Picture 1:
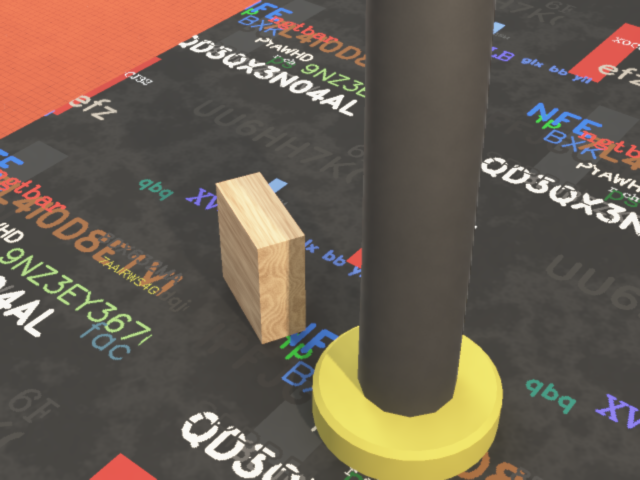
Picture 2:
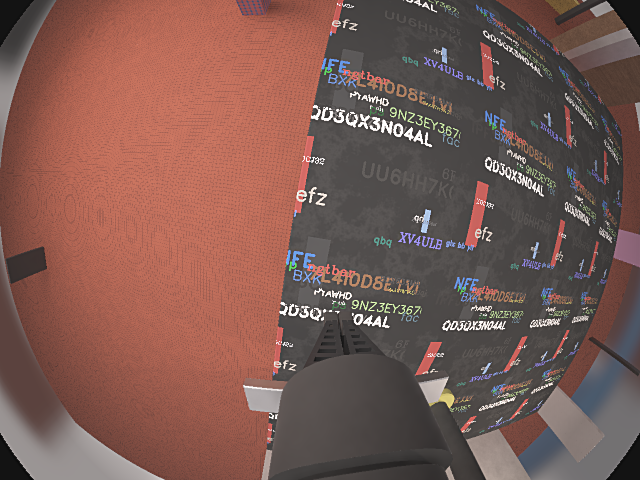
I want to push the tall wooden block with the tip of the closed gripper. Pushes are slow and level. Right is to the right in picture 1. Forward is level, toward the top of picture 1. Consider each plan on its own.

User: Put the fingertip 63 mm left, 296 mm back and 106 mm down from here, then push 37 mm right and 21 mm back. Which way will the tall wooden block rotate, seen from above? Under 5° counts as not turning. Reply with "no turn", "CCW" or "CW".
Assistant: CW

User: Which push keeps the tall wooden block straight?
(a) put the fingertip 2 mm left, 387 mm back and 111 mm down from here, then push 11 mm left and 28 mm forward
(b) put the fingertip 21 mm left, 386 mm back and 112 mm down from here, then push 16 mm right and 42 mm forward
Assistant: (a)
